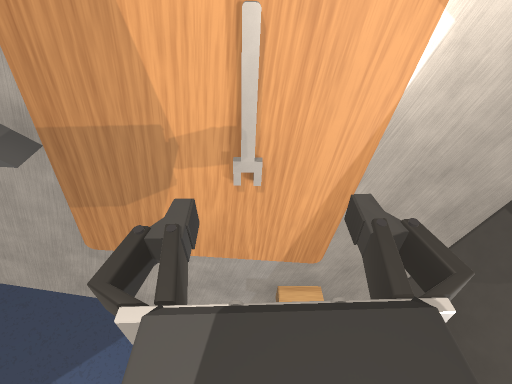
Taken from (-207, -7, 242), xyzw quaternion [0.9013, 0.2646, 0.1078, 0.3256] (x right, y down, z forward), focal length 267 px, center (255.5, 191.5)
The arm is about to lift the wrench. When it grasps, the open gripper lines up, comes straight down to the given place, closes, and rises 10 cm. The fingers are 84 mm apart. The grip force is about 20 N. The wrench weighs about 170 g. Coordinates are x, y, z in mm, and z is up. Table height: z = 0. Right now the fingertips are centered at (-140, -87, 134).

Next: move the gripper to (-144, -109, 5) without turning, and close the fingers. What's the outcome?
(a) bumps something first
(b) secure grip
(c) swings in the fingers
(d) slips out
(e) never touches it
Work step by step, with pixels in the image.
Open fingertips: (203, 130) and (289, 128)
Their height above the table: 5 mm
Way in: clear.
The fingers overlap it by 3 mm from their tips.
Width at the pads: 14 mm
Once gripped, the pads press on it head-on.
Weight: about 170 g
Center of mass: (248, 120), 9 mm horizontally from the middle of where it's gripped
The pads can hold that.
Answer: b

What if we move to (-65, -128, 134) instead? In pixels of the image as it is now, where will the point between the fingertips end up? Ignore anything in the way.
(323, 282)

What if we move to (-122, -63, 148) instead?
(332, 213)
